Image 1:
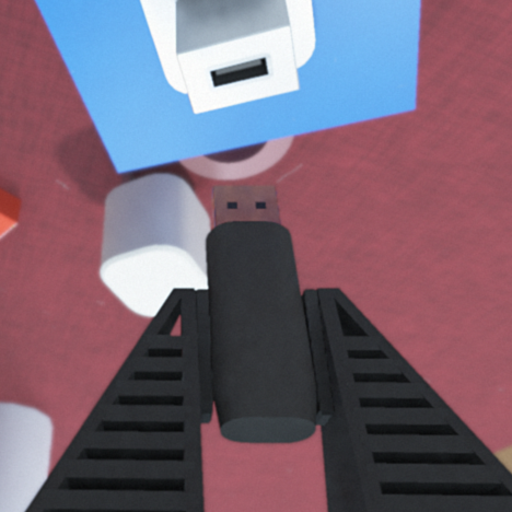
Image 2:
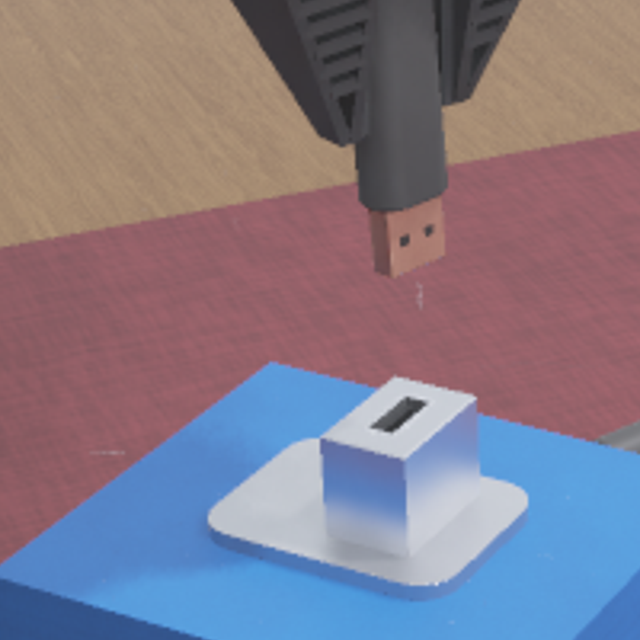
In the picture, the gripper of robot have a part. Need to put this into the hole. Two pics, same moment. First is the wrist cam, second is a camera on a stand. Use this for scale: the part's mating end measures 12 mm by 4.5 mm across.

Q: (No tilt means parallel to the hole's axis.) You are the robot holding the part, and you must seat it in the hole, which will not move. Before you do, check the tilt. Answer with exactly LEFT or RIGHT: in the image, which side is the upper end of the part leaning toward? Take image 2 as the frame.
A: LEFT

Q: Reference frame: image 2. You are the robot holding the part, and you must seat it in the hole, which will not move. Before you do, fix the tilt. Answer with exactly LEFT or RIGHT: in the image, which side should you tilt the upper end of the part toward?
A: RIGHT

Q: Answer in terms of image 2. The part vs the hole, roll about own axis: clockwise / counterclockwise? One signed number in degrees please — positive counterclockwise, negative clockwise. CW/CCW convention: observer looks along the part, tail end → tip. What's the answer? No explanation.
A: -16

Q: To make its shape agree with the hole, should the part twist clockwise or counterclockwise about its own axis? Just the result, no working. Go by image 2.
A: Counterclockwise

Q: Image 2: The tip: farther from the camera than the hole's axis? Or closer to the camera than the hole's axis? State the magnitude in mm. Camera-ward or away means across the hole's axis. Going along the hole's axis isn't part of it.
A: Closer, 4 mm

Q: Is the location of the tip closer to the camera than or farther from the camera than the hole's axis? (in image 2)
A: Closer

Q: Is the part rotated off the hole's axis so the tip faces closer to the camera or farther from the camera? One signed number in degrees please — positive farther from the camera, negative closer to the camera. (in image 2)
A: -3

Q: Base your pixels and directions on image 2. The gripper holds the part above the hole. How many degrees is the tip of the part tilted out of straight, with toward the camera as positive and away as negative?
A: +3°
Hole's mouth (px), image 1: (239, 72)
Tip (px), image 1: (242, 193)
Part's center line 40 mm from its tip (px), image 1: (261, 372)
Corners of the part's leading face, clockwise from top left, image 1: (212, 184), (275, 184), (272, 201), (211, 201)
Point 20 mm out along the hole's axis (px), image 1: (245, 136)
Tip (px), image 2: (410, 264)
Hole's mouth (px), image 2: (399, 415)
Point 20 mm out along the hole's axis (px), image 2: (394, 309)
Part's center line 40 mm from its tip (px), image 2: (389, 29)
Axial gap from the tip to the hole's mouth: 30 mm
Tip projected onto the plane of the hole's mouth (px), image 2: (417, 426)
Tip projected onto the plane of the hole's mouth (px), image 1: (233, 92)

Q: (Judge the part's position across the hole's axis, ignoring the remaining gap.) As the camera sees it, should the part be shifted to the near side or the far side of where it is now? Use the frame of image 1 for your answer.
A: the near side

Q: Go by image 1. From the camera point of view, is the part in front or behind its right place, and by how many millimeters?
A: Behind, 5 mm
